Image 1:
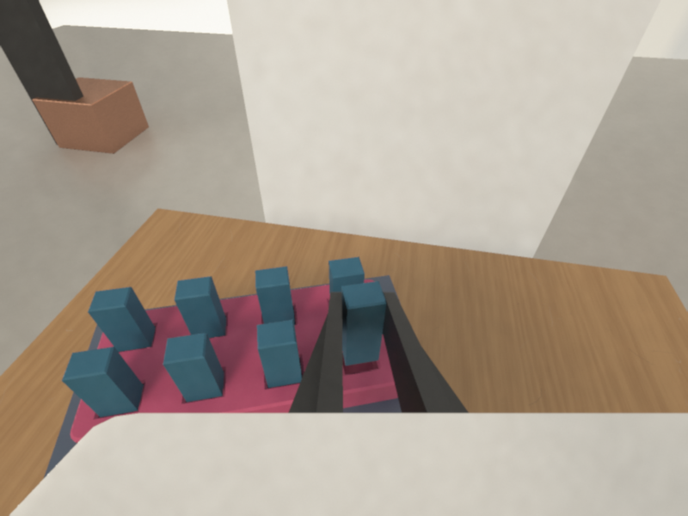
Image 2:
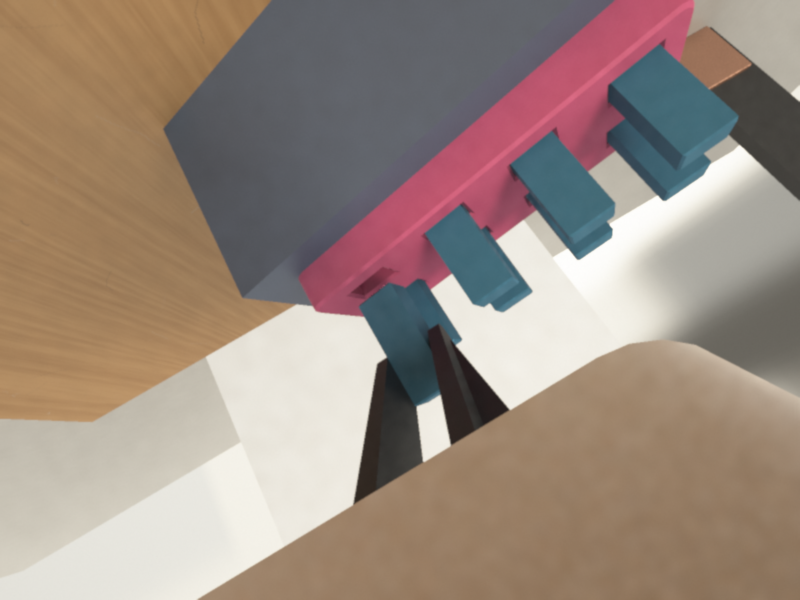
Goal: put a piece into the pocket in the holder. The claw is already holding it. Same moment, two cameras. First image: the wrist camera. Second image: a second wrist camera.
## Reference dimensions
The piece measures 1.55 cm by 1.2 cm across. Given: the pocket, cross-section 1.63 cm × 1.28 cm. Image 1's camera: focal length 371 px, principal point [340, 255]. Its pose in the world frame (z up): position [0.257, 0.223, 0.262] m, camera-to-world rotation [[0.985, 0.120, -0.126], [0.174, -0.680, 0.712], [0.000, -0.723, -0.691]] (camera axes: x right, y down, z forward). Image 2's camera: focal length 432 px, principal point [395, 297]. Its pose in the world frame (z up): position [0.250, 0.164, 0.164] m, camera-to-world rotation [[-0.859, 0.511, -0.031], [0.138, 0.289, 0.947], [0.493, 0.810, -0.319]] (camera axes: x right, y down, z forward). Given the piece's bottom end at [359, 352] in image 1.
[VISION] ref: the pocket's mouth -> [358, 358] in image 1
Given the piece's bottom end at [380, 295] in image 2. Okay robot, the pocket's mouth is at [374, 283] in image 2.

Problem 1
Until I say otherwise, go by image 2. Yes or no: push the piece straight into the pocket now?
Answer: Yes. It's lined up and straight, so push it straight in.

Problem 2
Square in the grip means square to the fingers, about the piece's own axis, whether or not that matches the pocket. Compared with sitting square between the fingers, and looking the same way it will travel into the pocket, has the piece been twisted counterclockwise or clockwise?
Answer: counterclockwise
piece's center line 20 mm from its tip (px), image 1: [361, 327]
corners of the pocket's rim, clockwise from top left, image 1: [339, 349], [372, 344], [378, 367], [344, 373]
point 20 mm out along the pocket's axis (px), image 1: [360, 334]
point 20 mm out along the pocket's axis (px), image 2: [400, 327]
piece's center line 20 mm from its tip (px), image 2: [407, 339]
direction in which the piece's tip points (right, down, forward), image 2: [-0.49, -0.81, 0.32]
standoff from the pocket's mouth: 5.3 mm
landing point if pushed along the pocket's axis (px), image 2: [374, 283]
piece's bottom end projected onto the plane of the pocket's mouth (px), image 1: [358, 358]

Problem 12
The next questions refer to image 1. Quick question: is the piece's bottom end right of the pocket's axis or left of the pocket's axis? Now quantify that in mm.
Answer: 0.0 mm
